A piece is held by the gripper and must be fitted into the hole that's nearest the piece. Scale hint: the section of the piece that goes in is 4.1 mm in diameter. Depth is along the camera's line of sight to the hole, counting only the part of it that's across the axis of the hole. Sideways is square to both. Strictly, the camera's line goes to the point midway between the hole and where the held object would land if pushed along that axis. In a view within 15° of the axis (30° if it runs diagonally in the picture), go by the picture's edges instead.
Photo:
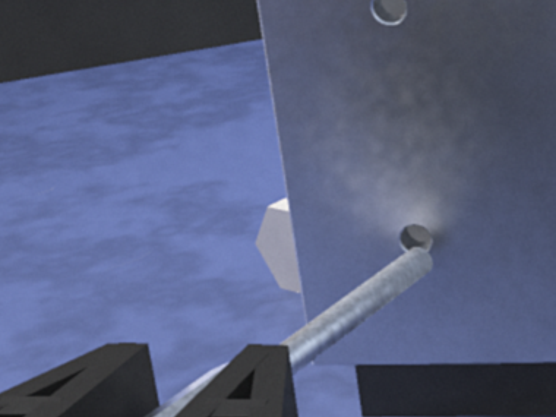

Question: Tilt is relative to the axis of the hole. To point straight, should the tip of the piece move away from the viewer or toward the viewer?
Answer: away
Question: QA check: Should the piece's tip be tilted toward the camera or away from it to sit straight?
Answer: The tip should be tilted 13° away from the camera.
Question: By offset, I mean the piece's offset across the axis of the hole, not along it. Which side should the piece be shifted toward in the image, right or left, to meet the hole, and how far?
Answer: Left, 2.1 mm
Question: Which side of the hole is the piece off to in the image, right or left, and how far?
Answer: Right, 2.1 mm
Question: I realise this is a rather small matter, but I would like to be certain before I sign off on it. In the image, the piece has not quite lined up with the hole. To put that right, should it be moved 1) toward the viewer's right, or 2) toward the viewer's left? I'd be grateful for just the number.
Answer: 2
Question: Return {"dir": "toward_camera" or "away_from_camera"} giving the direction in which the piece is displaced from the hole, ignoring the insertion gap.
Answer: {"dir": "away_from_camera"}
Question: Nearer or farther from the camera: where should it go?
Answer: nearer
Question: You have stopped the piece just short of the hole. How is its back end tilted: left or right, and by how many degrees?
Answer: Left, 17°
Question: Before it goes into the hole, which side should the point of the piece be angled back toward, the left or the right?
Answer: It should be angled back toward the left.
